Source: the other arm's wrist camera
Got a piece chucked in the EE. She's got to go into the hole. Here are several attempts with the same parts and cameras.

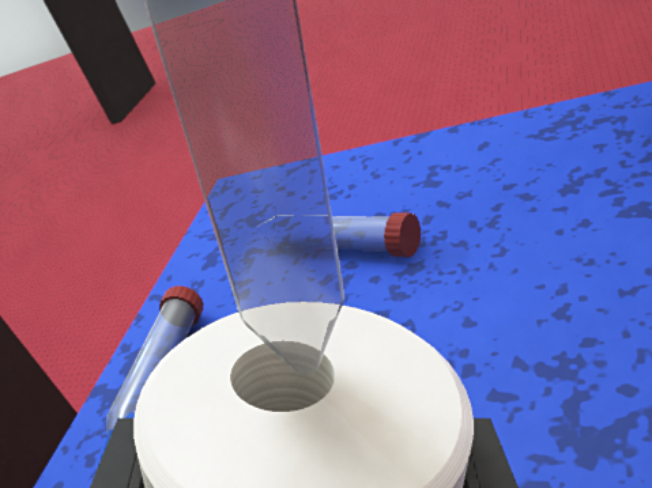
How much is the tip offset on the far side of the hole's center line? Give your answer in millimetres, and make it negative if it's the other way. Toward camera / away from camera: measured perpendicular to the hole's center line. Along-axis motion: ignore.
0.2
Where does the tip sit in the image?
(306, 366)
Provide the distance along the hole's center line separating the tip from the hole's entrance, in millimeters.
1.7

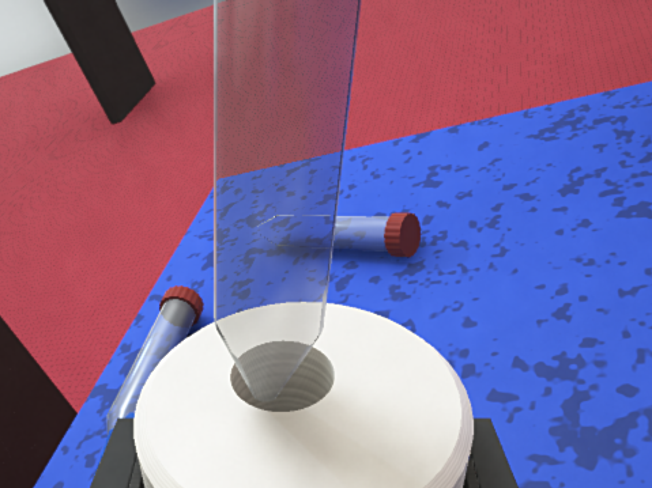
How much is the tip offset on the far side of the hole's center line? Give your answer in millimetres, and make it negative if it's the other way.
-5.4
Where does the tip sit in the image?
(265, 393)
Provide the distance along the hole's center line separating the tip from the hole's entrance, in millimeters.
0.6
